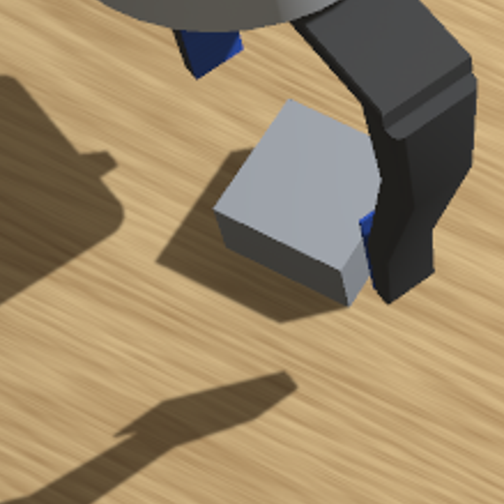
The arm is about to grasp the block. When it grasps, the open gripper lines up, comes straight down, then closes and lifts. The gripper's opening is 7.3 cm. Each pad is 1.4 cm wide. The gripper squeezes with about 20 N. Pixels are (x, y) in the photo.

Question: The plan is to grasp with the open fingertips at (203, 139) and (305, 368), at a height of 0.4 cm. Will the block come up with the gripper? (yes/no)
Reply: no
